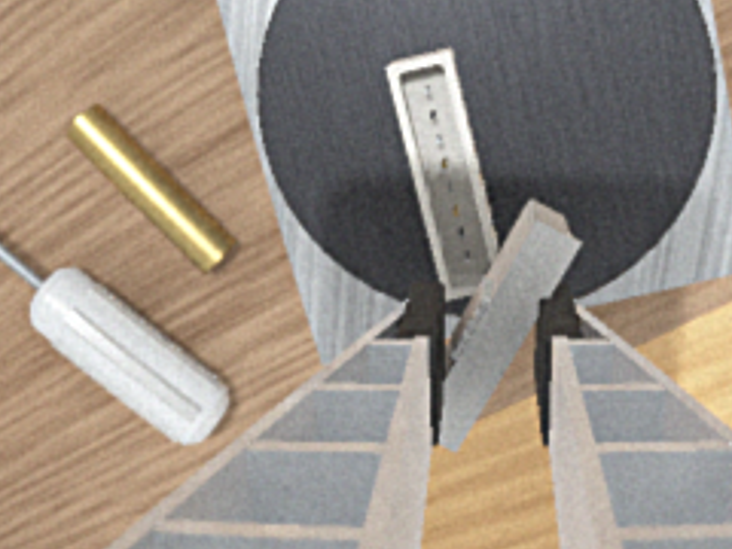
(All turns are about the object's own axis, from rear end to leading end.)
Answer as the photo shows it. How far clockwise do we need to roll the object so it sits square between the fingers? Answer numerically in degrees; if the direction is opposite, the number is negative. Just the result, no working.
-29
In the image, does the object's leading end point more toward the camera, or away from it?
Away
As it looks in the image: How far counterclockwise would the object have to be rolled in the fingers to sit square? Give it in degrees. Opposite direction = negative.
29
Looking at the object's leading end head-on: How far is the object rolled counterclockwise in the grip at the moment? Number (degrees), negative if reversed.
29
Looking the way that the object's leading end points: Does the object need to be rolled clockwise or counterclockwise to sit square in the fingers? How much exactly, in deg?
Counterclockwise, 29°
